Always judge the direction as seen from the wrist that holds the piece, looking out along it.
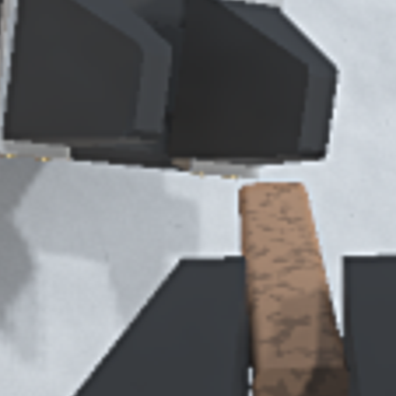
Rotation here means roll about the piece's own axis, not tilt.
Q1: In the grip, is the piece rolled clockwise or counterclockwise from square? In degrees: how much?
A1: 0°
